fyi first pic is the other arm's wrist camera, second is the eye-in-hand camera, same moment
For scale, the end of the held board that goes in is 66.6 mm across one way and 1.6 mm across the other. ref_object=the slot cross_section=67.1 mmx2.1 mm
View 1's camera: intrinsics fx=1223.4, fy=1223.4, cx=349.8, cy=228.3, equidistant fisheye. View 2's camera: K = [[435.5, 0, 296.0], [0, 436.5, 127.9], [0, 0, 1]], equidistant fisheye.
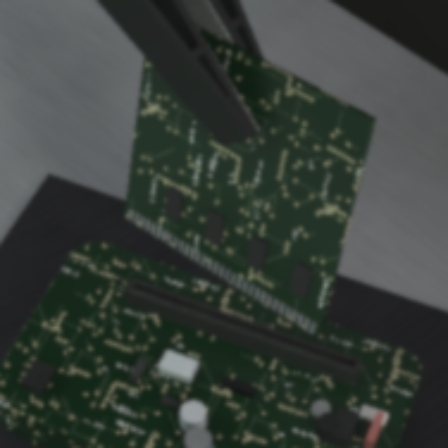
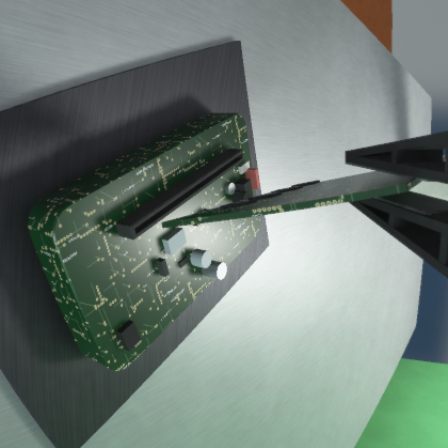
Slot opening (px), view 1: (241, 324)
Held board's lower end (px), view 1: (218, 274)
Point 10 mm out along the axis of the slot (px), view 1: (243, 303)
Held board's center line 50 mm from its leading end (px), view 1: (247, 116)
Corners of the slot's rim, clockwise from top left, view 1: (137, 283), (353, 360), (351, 366), (133, 288)
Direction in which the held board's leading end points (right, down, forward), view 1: [-0.20, 0.79, 0.58]
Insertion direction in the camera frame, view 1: [-0.11, 0.64, 0.76]
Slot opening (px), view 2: (196, 188)
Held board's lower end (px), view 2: (233, 205)
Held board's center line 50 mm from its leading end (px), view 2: (377, 179)
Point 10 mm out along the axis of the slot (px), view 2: (219, 190)
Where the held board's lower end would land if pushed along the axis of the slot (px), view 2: (185, 198)
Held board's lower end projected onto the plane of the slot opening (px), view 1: (216, 318)

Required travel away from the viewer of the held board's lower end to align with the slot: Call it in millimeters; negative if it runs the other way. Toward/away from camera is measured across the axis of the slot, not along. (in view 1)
-1.7

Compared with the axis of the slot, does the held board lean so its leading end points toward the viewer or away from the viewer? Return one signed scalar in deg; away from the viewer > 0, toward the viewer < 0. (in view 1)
-13

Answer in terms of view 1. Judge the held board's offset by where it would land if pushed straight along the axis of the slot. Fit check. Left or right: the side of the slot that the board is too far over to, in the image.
Left

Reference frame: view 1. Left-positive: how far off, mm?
7.1 mm

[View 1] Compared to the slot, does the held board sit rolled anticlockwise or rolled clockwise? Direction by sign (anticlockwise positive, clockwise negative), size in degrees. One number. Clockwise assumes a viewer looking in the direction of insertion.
-17

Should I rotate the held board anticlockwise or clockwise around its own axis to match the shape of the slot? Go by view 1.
Anticlockwise

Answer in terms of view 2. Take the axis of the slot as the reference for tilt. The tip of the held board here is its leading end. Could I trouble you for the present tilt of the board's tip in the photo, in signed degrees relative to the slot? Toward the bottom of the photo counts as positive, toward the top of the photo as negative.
+13°

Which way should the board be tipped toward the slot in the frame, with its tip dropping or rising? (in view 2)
rising
